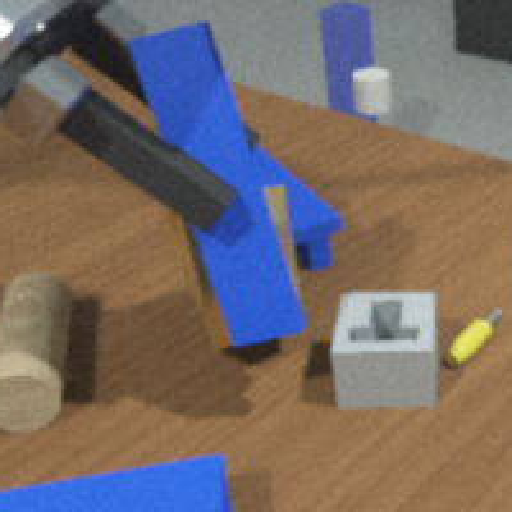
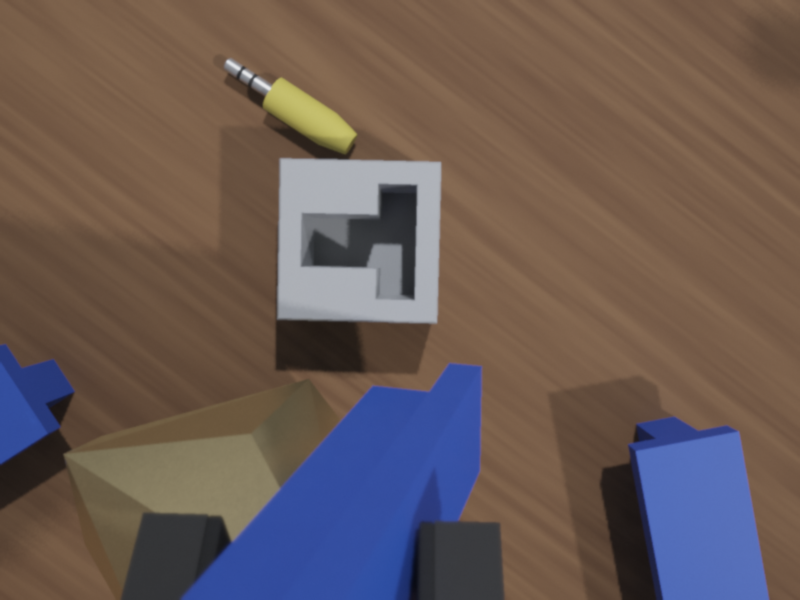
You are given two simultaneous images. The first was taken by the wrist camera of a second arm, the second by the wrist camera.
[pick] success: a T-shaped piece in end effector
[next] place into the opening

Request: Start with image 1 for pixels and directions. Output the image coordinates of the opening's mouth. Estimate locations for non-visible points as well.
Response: (385, 320)
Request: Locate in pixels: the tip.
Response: (275, 326)
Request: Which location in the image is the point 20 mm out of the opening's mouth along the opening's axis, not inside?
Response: (381, 275)
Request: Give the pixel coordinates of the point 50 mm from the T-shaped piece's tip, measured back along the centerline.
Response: (230, 190)
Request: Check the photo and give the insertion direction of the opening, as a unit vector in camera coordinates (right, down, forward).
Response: [0.01, 0.83, 0.56]
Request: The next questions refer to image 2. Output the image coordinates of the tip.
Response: (426, 413)
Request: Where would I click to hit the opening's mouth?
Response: (358, 241)
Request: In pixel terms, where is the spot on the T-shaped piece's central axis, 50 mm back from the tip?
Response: (342, 538)
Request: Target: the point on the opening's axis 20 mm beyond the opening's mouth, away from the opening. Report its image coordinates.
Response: (351, 239)
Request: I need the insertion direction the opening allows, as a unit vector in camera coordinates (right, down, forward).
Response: [0.02, -0.05, 1.00]
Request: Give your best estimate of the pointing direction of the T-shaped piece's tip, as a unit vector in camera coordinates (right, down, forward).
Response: [0.29, -0.26, 0.92]
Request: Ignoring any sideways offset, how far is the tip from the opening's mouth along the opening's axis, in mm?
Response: 9.5 mm
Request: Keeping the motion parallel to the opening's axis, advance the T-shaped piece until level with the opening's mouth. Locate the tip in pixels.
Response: (425, 405)
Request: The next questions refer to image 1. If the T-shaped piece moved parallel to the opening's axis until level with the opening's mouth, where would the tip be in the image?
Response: (279, 347)
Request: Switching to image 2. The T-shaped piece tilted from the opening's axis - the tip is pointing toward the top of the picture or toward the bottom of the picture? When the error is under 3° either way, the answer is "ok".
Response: up
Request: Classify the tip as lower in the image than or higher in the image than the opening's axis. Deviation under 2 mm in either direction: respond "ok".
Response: lower
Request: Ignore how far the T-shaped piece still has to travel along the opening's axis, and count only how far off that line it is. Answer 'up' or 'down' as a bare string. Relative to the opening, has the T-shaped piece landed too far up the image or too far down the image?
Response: down
